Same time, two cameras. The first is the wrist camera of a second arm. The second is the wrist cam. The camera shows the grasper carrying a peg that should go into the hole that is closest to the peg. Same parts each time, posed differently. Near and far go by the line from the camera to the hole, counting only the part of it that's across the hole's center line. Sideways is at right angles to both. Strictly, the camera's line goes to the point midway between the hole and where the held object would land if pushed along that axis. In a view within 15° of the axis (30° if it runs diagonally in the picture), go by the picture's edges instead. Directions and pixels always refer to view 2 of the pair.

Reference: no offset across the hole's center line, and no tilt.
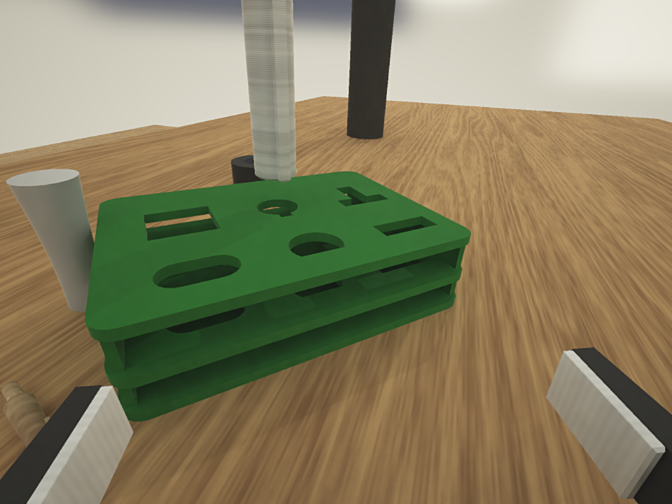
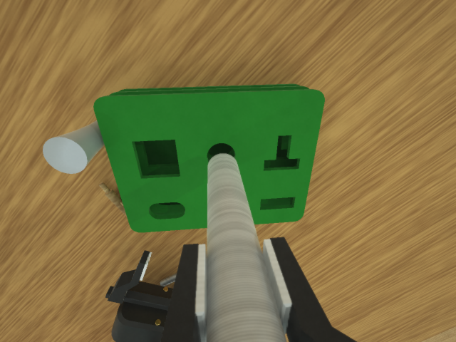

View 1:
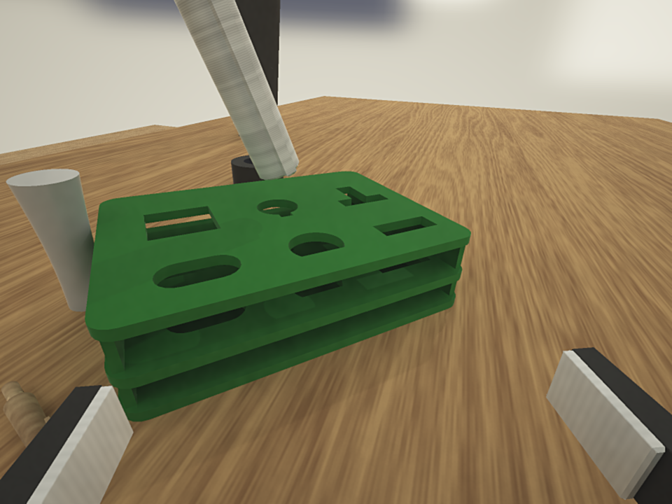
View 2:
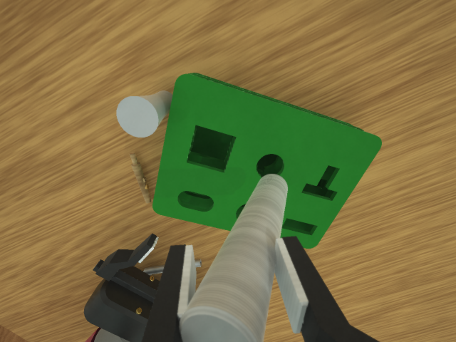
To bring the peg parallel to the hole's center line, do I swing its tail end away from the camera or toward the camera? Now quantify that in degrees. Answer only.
away, 16.6°

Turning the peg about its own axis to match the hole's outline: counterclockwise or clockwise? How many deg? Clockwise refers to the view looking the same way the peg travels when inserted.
clockwise, 6.1°

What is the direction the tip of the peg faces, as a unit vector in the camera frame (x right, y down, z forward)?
[0.31, -0.27, 0.91]

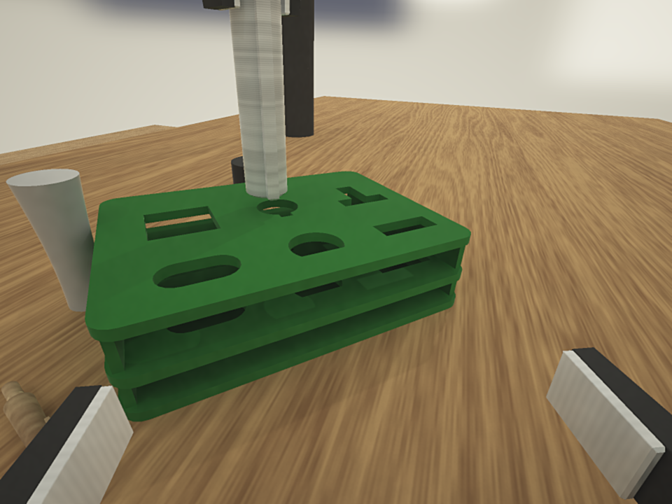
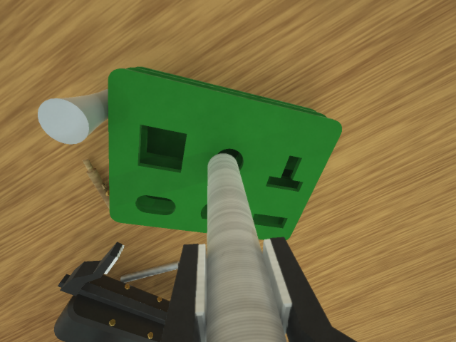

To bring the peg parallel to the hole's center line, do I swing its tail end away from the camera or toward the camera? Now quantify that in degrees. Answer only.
0.0°

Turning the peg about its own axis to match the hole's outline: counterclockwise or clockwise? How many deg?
counterclockwise, 4.4°

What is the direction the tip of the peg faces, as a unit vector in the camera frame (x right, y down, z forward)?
[-0.08, -0.46, 0.88]

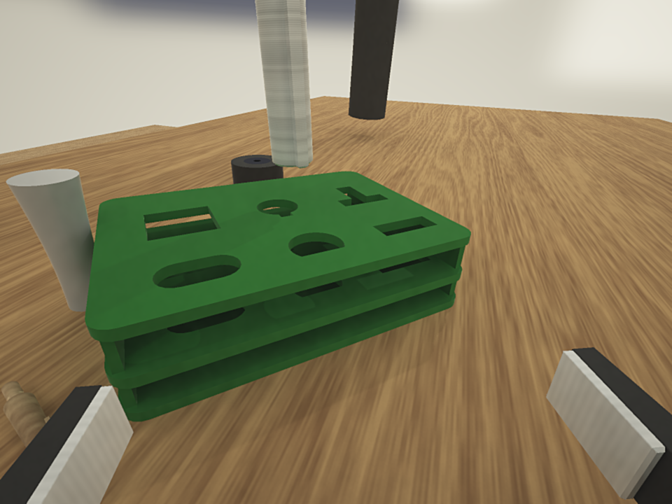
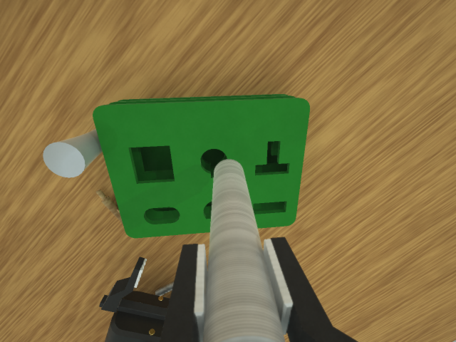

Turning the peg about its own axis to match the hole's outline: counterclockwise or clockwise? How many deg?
0.0°

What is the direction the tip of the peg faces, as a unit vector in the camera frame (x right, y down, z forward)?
[-0.03, -0.41, 0.91]

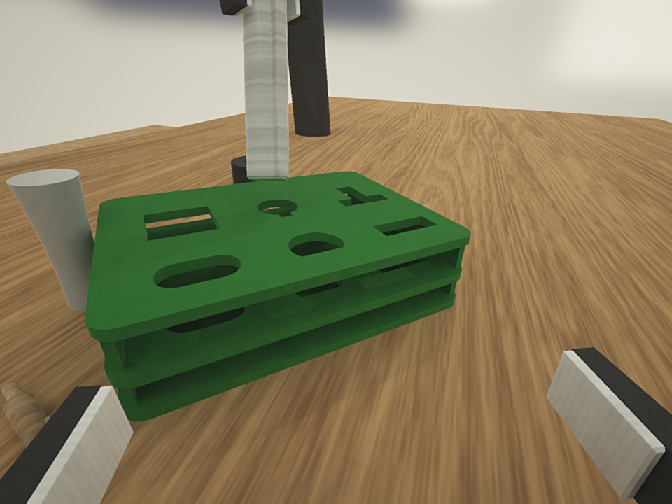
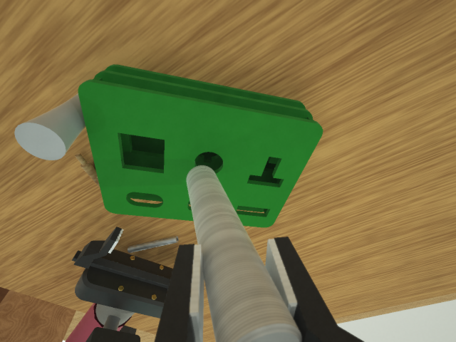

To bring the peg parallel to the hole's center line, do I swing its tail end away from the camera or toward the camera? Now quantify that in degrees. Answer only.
away, 18.8°

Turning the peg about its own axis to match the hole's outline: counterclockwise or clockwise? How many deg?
clockwise, 12.2°

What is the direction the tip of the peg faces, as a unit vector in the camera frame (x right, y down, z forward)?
[-0.25, -0.36, 0.90]
